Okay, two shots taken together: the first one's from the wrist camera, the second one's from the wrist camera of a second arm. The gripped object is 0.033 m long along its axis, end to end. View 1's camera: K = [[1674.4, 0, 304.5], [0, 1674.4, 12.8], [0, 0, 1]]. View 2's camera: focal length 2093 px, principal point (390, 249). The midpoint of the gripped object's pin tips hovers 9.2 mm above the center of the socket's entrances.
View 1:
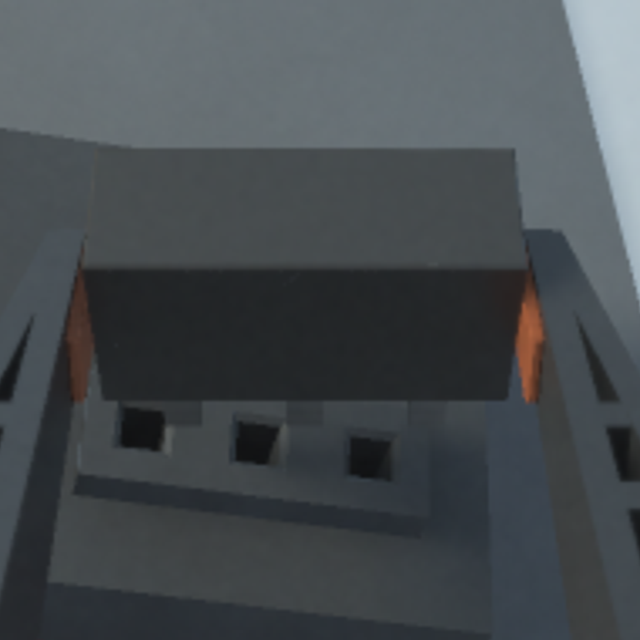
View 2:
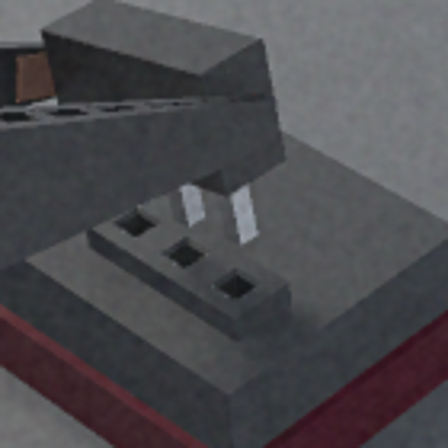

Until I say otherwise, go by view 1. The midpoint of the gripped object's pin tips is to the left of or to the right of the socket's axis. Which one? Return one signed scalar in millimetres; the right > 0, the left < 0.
3.2

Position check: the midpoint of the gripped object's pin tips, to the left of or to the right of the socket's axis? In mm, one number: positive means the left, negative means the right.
-3.2

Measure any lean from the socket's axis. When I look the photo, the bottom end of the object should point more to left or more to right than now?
left

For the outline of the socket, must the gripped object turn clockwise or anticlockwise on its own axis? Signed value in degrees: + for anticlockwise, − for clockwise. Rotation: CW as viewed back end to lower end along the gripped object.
-2

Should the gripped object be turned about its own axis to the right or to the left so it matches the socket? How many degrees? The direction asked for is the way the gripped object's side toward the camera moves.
2 degrees left
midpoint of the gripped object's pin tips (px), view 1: (304, 409)
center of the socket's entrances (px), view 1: (259, 440)
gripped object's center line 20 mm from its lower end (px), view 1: (304, 293)
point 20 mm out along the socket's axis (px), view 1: (294, 342)
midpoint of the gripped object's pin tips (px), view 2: (189, 219)
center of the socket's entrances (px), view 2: (185, 252)
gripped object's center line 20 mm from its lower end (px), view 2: (165, 108)
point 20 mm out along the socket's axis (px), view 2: (174, 155)
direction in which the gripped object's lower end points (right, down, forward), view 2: [0.14, 0.85, 0.50]
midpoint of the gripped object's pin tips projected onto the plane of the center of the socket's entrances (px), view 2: (194, 263)
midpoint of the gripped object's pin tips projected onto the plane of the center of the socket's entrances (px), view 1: (288, 451)

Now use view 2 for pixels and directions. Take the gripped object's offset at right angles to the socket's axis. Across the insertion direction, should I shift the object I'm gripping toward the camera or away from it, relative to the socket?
I should shift it away from the camera.

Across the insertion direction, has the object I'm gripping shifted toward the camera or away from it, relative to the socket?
It has shifted toward the camera.
